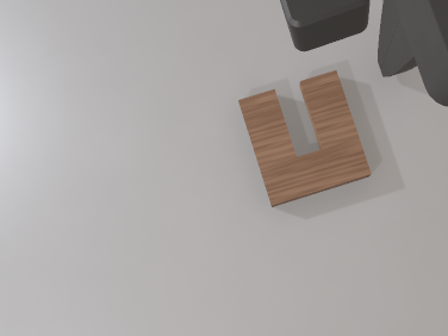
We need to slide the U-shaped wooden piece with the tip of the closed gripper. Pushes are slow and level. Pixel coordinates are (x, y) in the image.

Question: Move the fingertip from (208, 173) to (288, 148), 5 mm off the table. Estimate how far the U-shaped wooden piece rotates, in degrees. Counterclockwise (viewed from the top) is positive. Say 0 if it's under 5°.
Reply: 0
